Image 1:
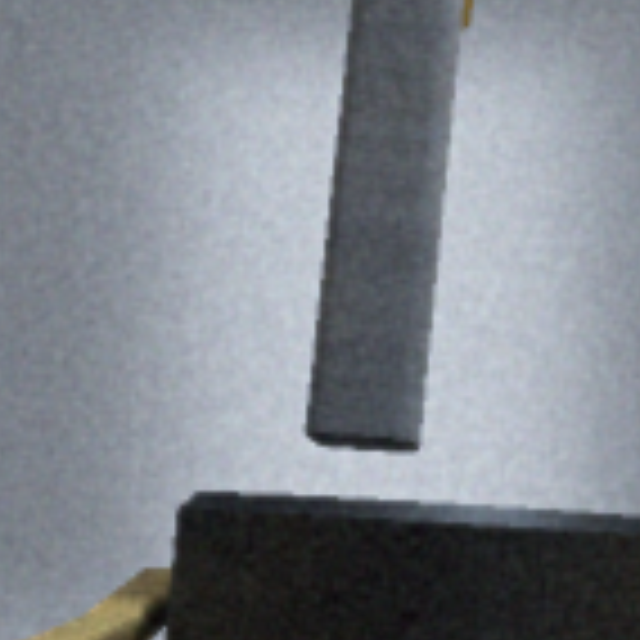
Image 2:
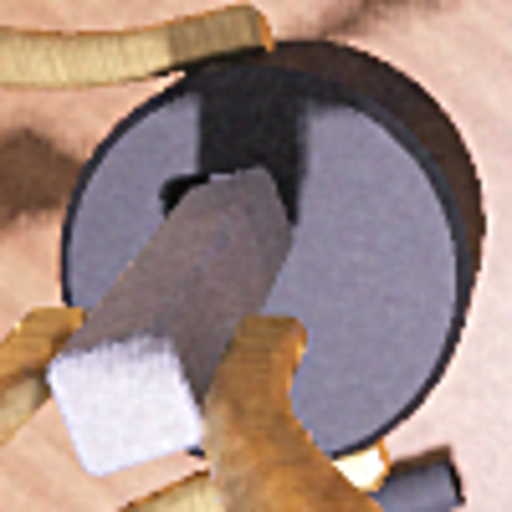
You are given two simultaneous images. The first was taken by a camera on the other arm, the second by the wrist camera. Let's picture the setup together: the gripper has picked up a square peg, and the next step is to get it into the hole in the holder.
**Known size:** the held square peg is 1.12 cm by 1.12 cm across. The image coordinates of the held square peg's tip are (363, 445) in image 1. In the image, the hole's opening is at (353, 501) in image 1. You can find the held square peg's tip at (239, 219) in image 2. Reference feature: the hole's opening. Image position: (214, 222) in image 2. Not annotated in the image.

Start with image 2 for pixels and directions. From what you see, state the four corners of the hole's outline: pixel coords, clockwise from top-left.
(161, 181), (253, 171), (266, 262), (175, 272)
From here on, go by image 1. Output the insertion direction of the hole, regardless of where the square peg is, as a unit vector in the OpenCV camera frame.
[-0.06, 0.99, -0.12]
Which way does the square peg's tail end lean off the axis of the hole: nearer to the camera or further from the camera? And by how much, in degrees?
Further, 3°
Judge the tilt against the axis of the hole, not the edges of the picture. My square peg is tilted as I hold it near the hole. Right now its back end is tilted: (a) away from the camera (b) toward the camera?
a
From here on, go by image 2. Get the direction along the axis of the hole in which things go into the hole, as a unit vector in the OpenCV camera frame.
[0.06, -0.16, 0.99]
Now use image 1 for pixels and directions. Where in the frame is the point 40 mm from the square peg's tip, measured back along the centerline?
(400, 85)
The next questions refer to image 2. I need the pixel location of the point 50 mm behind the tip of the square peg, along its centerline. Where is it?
(168, 333)
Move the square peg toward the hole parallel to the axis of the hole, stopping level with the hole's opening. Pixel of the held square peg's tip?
(249, 208)
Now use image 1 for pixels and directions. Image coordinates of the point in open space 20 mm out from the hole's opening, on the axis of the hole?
(369, 309)
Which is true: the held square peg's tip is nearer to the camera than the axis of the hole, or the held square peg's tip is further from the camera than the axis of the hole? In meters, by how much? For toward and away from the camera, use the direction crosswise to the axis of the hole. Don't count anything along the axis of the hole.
Further, 0.0047 m
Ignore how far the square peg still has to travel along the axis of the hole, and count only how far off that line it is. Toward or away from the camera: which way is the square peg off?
Away from the camera
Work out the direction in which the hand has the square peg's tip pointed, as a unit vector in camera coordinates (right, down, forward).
[-0.07, 0.98, -0.17]
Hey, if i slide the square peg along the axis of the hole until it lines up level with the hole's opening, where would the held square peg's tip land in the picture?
(358, 502)
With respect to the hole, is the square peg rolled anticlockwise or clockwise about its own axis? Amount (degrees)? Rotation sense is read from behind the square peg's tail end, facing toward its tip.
Anticlockwise, 12°
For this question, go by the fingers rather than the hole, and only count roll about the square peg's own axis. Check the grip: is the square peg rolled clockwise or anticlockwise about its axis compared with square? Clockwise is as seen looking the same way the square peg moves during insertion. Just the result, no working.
Anticlockwise
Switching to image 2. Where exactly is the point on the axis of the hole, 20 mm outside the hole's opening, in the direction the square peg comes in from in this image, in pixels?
(179, 260)
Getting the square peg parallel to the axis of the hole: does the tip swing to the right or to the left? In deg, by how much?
Right, 3°
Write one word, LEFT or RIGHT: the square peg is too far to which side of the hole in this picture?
RIGHT
